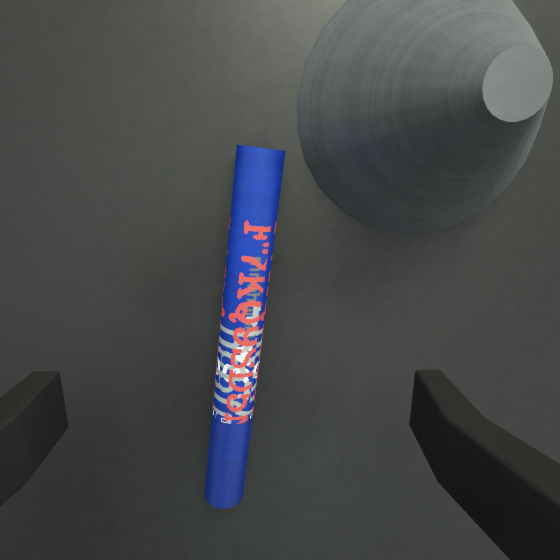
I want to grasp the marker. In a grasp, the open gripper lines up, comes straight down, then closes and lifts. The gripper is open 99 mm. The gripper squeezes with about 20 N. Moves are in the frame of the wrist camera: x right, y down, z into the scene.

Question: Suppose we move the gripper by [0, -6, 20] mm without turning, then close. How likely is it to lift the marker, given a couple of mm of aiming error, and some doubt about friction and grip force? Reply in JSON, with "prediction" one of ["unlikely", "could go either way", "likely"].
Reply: {"prediction": "unlikely"}
